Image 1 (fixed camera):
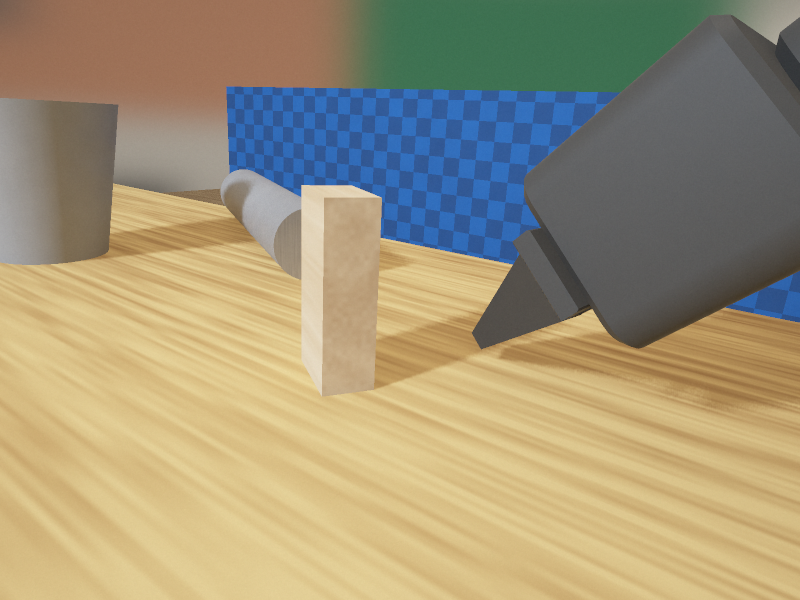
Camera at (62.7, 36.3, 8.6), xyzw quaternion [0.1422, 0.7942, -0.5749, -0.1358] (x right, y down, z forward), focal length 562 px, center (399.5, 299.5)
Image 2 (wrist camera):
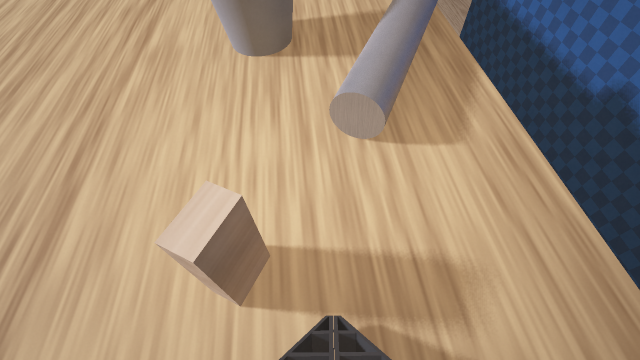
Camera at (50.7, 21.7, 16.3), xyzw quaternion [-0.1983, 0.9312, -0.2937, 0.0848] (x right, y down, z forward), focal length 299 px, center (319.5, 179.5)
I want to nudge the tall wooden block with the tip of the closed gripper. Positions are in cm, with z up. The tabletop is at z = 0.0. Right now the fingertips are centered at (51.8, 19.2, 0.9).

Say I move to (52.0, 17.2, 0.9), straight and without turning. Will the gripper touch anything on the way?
No
